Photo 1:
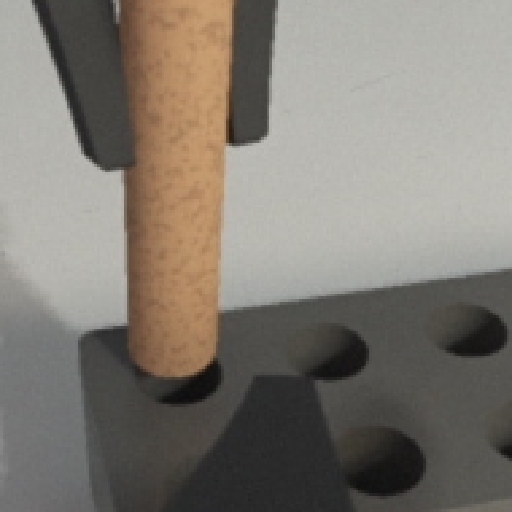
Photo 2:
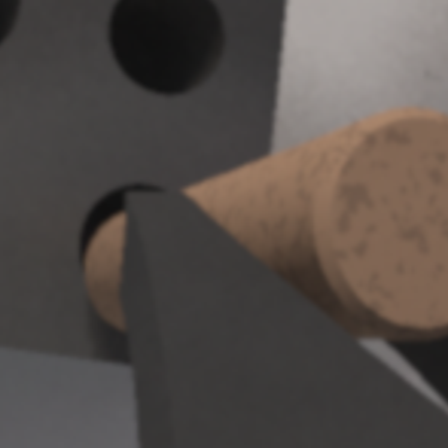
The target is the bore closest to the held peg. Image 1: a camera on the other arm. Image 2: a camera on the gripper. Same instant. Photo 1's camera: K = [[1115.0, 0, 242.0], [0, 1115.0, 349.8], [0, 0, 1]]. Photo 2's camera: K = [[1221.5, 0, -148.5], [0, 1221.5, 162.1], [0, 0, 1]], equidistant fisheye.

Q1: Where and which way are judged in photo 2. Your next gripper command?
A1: Swing the held peg's rear end 3 degrees down in the image, pivoting on its tip. Shift the held peg 4 mm up in the image. Then slide it straight in.
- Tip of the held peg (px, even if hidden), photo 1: [172, 348]
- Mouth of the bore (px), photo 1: [177, 374]
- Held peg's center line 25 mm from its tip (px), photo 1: [173, 261]
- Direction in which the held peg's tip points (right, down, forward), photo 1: [-0.05, 0.71, 0.70]
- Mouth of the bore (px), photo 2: [139, 245]
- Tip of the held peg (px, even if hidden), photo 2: [143, 272]
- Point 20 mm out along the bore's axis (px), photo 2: [174, 244]
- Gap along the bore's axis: 4 mm
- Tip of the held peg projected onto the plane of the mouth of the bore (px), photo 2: [137, 271]
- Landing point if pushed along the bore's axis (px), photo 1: [172, 362]
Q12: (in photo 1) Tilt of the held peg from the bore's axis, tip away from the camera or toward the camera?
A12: Away
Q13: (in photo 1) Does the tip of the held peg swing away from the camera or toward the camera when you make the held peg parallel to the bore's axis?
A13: Toward
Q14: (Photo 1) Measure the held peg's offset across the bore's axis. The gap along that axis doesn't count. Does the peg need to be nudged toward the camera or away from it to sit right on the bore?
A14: Toward it
